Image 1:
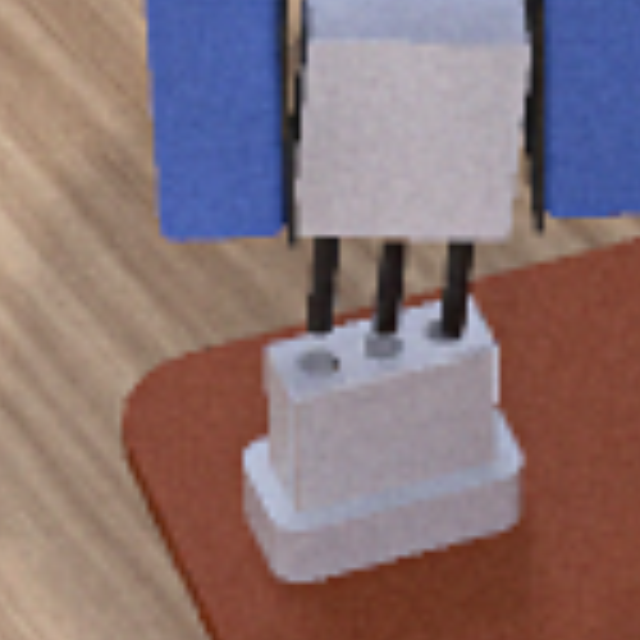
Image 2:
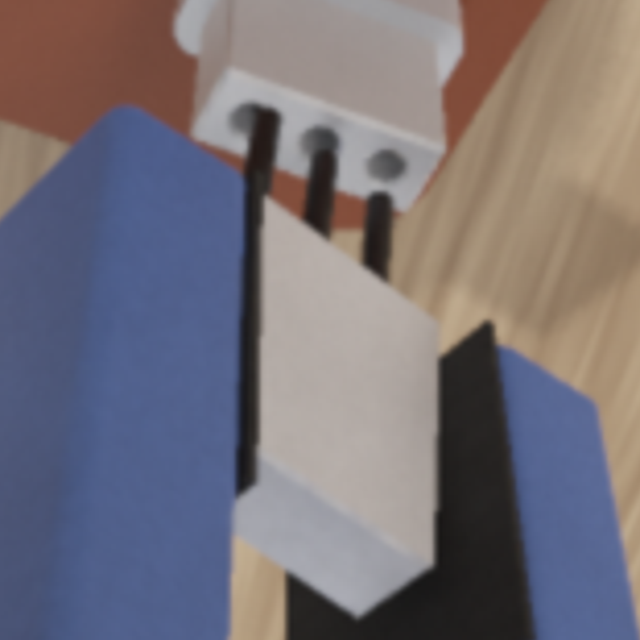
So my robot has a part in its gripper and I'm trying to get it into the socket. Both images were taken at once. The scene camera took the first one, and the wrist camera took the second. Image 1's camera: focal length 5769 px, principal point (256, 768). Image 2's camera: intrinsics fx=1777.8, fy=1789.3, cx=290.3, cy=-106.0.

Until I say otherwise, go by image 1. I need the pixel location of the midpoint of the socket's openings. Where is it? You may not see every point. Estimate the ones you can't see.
(382, 343)
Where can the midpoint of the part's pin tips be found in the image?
(385, 327)
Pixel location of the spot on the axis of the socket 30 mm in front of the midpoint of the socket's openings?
(380, 46)
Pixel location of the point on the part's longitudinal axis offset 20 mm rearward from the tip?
(406, 126)
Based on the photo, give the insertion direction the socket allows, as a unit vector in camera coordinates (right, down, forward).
[0.02, 0.67, 0.75]
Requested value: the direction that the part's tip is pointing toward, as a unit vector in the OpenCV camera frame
[-0.06, 0.69, 0.73]
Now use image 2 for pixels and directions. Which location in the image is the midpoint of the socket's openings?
(318, 145)
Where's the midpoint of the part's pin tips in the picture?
(324, 160)
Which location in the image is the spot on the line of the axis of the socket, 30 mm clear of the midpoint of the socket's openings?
(317, 498)
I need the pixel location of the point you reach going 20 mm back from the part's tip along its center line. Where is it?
(298, 375)
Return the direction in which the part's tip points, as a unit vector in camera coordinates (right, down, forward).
[0.09, -0.50, 0.86]
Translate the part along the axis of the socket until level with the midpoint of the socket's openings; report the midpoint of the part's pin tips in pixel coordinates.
(324, 136)
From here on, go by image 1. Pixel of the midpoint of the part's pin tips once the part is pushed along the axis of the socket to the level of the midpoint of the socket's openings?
(385, 351)
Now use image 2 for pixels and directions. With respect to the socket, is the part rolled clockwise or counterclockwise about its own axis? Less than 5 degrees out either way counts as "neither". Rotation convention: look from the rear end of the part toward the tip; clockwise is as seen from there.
Clockwise
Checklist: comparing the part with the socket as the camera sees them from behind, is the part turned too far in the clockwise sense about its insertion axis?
Yes
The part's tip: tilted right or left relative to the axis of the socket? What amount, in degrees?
Right, 4 degrees
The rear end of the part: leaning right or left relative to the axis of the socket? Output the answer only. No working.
Left
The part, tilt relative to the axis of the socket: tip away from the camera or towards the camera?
Away
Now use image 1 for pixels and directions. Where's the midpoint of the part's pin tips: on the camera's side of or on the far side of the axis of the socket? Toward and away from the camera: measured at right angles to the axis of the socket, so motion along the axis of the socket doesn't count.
Camera's side
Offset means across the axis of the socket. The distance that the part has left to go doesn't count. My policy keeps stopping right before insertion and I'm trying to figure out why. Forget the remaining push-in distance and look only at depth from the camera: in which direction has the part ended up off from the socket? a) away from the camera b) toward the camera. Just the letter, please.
b
